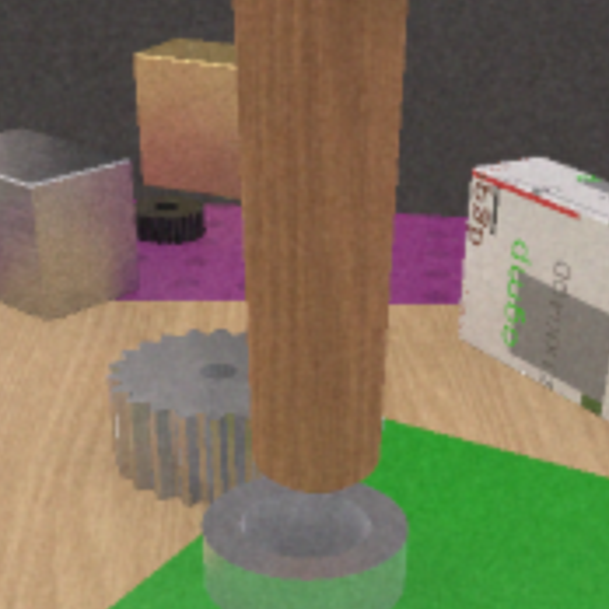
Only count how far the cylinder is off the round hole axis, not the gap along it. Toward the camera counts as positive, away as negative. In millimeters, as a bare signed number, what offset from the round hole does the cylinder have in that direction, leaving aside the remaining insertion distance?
-1.9

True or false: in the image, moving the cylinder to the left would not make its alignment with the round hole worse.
True

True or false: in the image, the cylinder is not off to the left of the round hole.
True

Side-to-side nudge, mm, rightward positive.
-1.5 mm

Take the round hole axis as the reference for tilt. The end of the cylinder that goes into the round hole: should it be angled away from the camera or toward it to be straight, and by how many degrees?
Toward the camera, 12°
